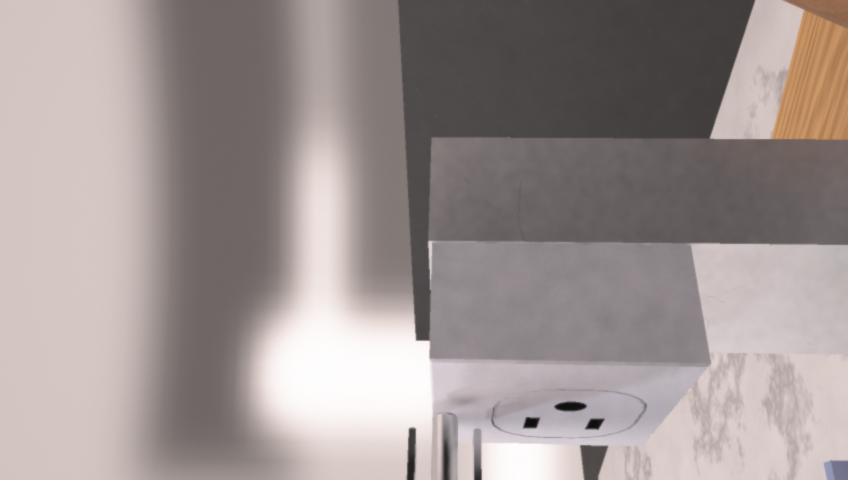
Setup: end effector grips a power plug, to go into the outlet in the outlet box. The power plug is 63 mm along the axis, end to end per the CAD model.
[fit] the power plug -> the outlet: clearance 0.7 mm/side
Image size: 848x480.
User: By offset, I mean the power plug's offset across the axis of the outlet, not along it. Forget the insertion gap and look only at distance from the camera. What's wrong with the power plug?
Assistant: Too close to the camera.
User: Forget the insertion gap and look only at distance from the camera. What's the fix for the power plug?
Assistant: Move it away from the camera.
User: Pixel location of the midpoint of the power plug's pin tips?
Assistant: (445, 424)
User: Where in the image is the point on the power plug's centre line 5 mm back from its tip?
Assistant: (444, 450)
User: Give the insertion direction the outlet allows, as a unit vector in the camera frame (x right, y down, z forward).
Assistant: [0.03, -0.86, 0.50]
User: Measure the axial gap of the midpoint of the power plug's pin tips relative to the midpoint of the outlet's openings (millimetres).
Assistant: 2.8 mm
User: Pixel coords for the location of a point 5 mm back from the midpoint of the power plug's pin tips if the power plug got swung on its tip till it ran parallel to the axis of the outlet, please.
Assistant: (444, 450)
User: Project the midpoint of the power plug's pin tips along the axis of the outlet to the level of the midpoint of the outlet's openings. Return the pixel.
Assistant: (445, 410)
